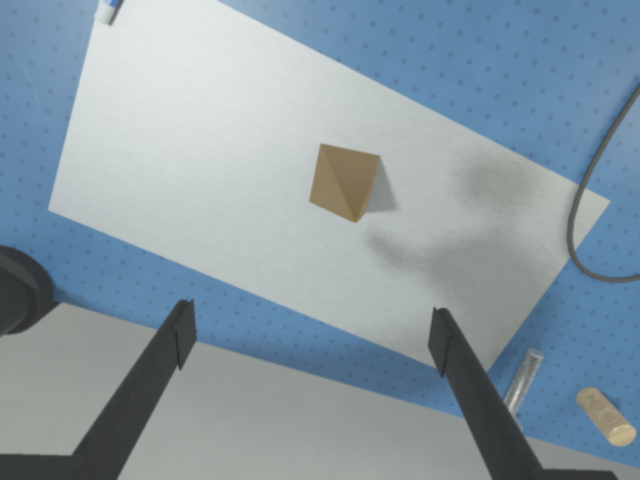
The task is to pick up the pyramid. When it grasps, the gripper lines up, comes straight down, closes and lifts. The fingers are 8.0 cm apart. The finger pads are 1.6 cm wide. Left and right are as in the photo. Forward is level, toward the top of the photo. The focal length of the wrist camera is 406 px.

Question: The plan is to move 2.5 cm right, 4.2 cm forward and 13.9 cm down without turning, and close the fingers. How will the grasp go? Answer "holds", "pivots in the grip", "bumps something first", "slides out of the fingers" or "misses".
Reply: misses

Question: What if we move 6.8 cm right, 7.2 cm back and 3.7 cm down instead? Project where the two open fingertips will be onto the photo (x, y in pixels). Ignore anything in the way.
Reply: (374, 410) and (537, 415)

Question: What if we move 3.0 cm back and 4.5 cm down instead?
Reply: (230, 325) and (400, 331)
